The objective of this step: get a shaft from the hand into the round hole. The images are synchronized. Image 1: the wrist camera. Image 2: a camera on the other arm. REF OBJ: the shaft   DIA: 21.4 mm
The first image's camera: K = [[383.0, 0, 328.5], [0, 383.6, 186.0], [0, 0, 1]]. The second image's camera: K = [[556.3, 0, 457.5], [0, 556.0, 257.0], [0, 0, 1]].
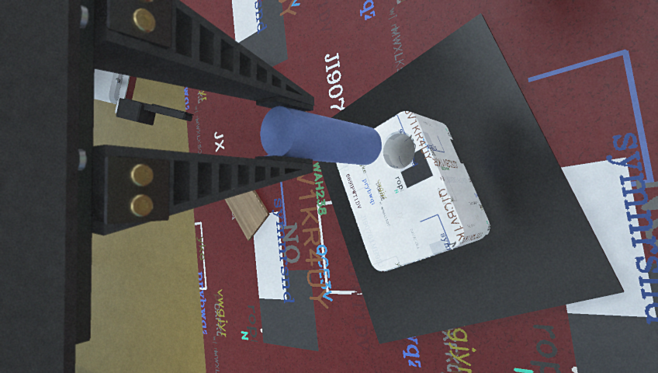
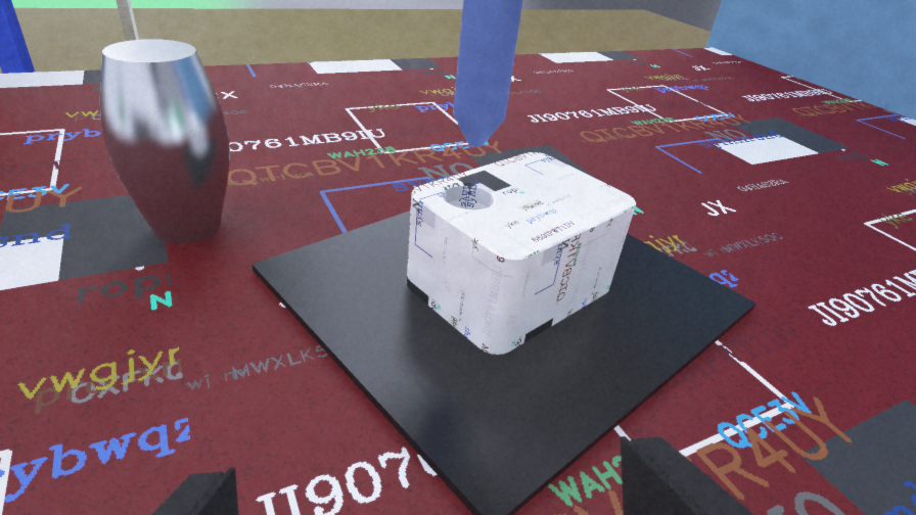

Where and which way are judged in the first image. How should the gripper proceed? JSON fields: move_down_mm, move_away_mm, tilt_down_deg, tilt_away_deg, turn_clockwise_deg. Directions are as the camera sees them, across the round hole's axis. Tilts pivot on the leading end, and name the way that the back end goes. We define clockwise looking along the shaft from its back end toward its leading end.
{"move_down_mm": -0.2, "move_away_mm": 0.0, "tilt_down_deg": 0, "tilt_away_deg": 0, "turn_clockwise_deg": 0}
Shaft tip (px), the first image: [377, 147]
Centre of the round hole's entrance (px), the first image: [397, 151]
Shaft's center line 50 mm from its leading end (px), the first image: [322, 139]
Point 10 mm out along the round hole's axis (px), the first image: [389, 149]
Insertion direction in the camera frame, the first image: [0.62, 0.01, 0.78]
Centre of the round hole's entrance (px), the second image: [468, 195]
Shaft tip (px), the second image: [475, 144]
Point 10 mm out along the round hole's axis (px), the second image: [471, 175]
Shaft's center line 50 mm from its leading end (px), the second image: [491, 17]
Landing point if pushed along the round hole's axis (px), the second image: [469, 195]
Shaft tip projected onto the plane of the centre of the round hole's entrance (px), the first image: [397, 151]
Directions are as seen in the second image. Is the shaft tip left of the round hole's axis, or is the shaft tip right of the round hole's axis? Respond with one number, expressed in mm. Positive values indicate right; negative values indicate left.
0
